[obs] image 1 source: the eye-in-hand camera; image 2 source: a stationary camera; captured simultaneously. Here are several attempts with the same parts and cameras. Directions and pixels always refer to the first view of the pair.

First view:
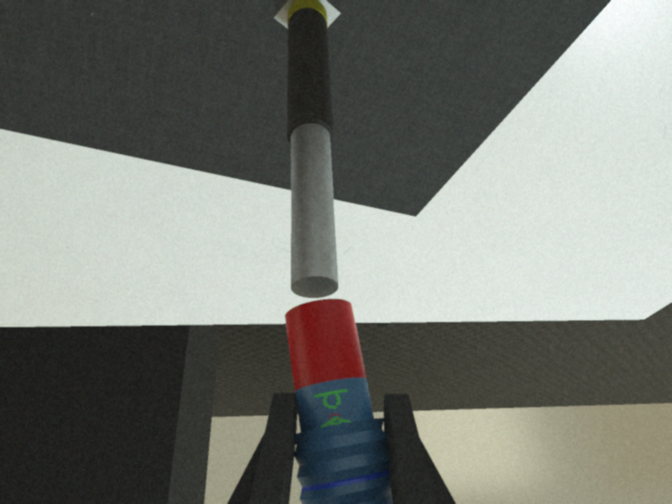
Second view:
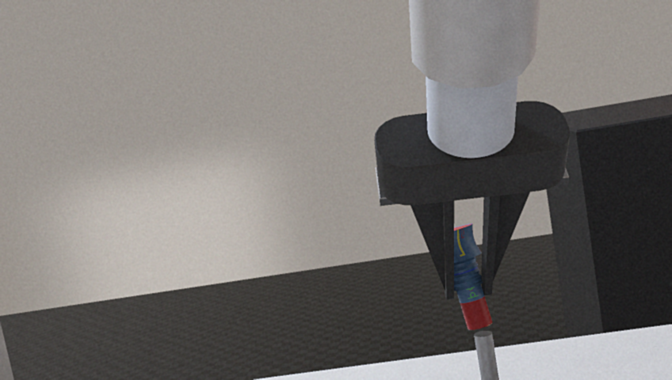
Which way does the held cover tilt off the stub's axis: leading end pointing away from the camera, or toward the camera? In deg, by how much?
8° toward
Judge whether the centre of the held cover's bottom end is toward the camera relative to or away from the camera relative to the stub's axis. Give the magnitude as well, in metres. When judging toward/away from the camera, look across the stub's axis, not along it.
0.0024 m away
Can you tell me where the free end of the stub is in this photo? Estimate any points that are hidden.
(314, 287)

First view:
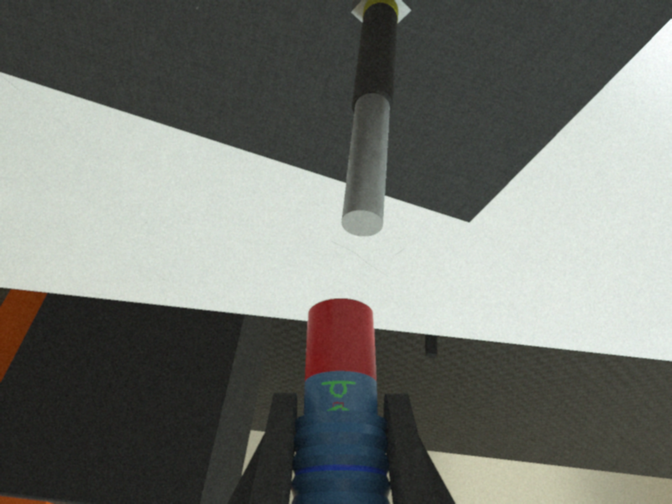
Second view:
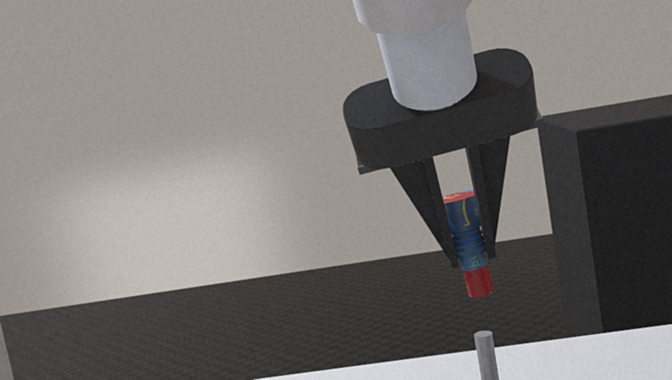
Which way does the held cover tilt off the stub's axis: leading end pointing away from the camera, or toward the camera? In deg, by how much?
0°
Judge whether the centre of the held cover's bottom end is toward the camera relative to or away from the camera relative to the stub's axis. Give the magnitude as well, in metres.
0.0034 m away
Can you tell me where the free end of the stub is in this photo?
(362, 223)

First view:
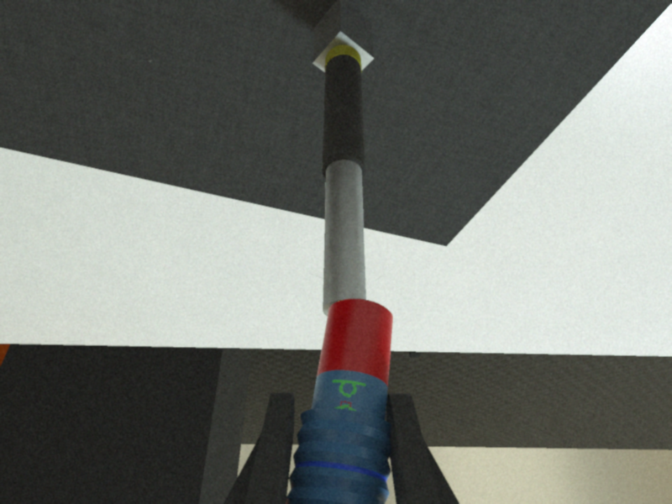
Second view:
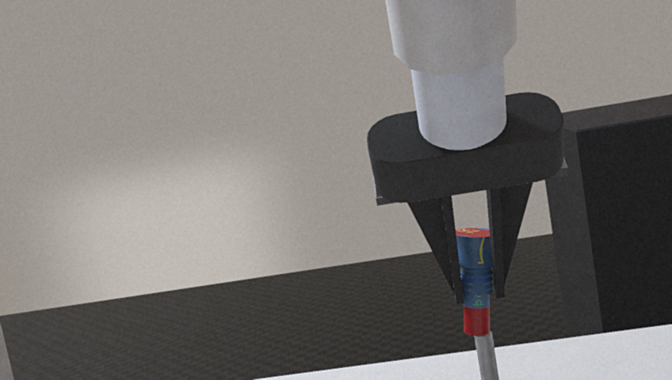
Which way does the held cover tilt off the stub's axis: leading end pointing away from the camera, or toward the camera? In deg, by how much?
1° away
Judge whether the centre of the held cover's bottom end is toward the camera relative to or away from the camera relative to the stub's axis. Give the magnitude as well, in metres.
0.0038 m toward
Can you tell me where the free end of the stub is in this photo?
(344, 310)

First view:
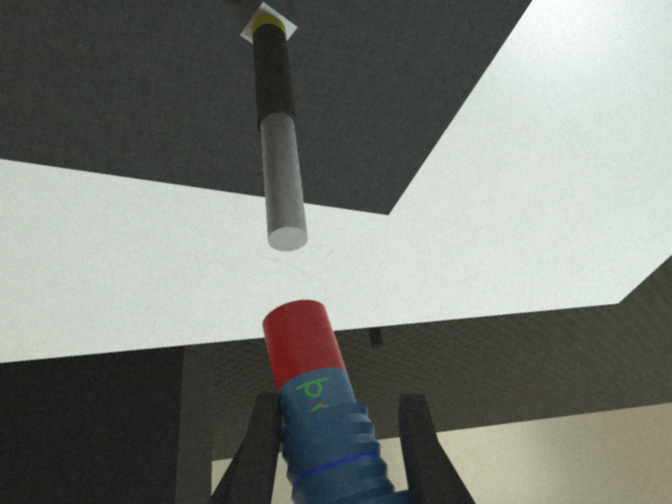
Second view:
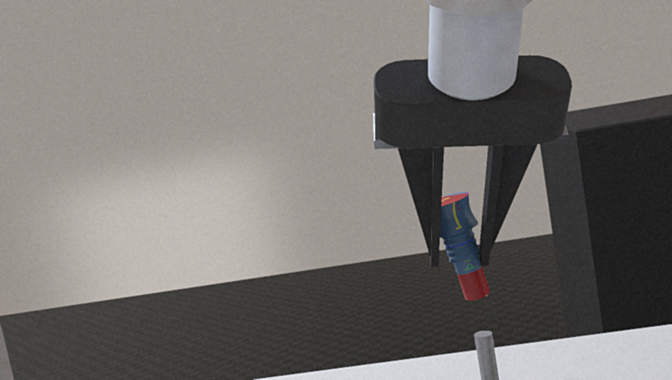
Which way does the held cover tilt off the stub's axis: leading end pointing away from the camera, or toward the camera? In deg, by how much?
1° away
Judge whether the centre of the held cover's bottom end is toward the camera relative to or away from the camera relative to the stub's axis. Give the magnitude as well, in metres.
0.0029 m toward
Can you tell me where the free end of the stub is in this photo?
(288, 239)

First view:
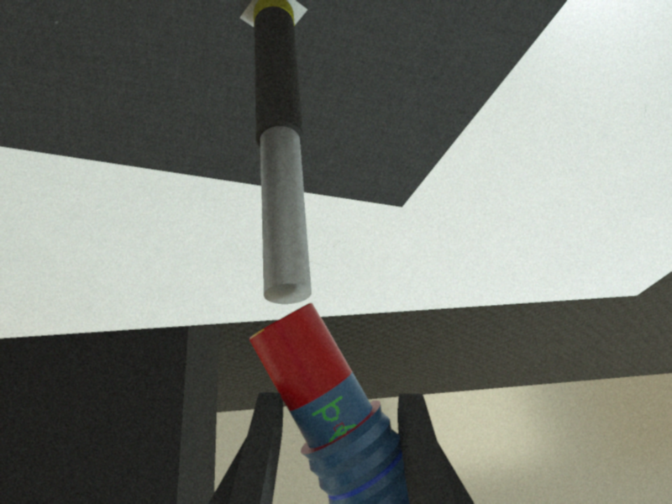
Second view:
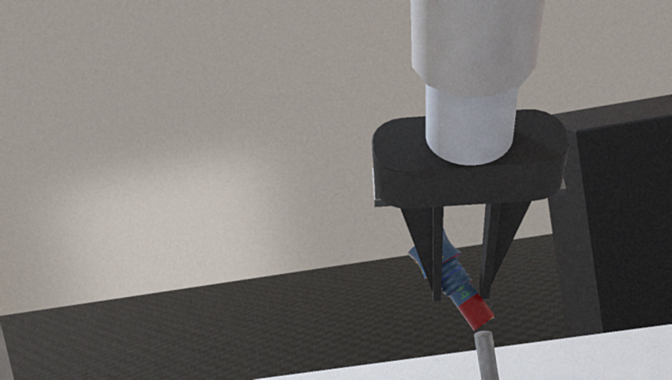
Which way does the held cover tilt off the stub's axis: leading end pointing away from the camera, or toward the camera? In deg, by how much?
20° toward
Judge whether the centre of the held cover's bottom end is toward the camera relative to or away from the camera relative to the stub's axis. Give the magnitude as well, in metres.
0.0023 m toward
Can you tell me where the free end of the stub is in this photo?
(287, 294)

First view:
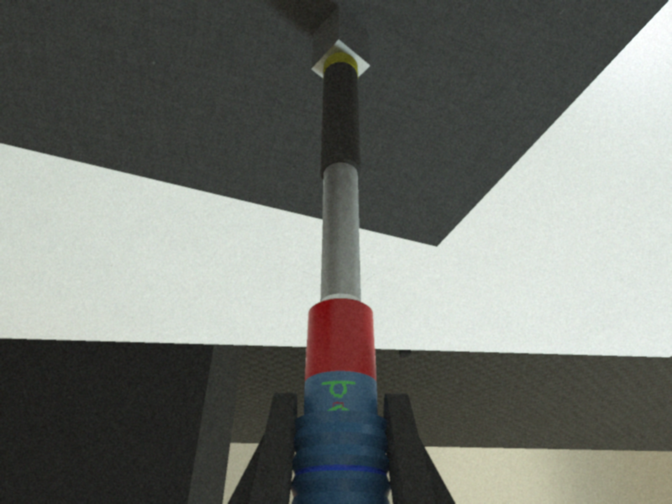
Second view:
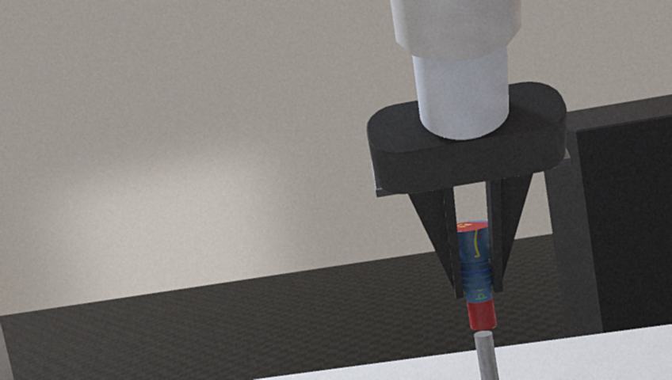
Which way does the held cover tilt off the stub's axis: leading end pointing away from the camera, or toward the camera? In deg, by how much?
0°
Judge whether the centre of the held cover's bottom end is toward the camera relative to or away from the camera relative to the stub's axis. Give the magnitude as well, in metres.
0.0102 m toward
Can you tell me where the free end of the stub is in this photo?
(340, 303)
